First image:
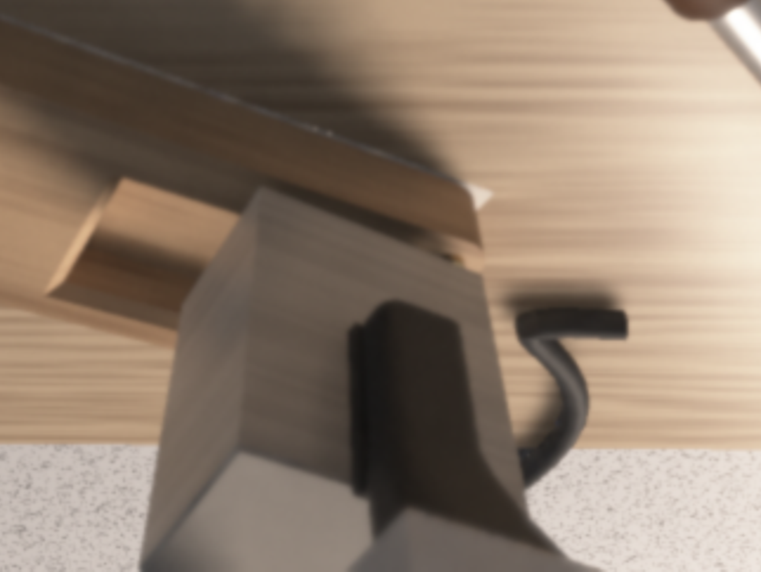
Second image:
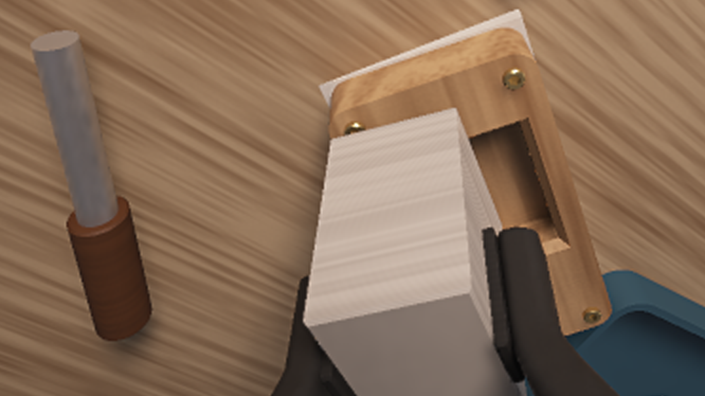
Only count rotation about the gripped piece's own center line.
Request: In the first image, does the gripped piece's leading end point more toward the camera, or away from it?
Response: Away
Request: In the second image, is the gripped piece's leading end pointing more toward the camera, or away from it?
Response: Away
